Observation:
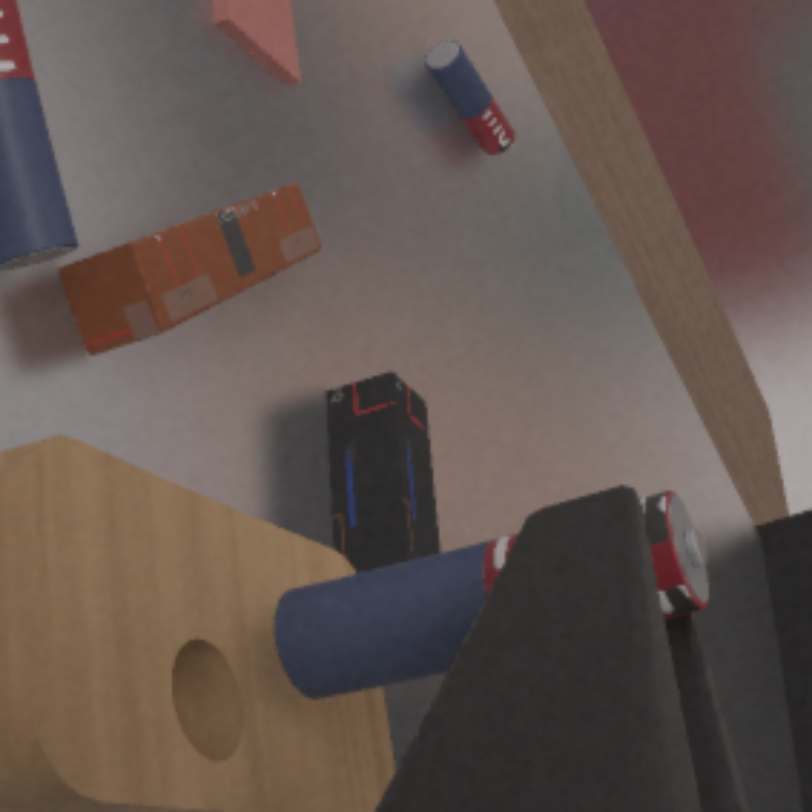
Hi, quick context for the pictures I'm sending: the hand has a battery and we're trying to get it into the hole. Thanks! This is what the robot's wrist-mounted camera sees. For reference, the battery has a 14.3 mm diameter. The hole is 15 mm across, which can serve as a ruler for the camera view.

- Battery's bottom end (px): (302, 644)
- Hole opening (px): (208, 700)
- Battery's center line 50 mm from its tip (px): (690, 548)
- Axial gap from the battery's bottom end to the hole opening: 7.2 mm
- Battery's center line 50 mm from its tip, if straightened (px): (690, 548)
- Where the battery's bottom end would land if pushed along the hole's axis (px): (252, 654)
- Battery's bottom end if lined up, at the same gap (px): (260, 690)

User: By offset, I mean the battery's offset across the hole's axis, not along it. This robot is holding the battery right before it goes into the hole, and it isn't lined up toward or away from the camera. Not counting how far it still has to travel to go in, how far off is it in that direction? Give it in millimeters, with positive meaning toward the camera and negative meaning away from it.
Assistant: -12.6 mm

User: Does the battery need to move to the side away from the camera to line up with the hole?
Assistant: No

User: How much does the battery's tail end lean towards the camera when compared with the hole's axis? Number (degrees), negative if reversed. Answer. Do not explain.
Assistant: 0

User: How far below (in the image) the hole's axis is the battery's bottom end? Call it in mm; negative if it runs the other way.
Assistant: -4.5

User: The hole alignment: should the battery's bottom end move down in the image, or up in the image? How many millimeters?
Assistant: Down, 4.5 mm
